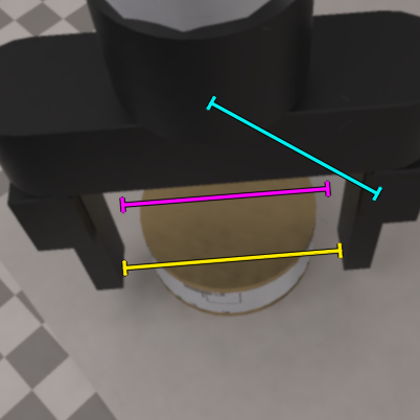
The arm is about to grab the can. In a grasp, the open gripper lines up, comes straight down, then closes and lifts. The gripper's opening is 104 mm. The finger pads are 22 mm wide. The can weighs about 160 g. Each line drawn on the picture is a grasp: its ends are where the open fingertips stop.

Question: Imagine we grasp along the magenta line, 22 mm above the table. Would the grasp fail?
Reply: No.
